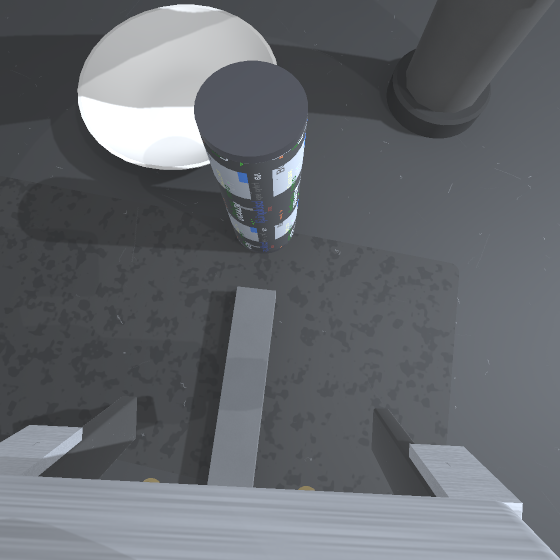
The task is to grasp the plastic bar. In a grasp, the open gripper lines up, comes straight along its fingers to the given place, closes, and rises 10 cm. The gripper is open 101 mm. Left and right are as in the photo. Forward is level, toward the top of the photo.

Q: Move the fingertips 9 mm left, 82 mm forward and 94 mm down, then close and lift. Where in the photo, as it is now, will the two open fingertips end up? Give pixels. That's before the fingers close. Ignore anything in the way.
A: [189, 282] and [318, 288]

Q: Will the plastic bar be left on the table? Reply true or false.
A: false

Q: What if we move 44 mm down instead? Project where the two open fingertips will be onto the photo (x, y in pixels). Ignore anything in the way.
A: [171, 402] and [349, 411]

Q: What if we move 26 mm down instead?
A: [160, 407] and [357, 417]

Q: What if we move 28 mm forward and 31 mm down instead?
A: [168, 352] and [351, 361]

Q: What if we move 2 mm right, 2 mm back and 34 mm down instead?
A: [169, 409] and [357, 418]
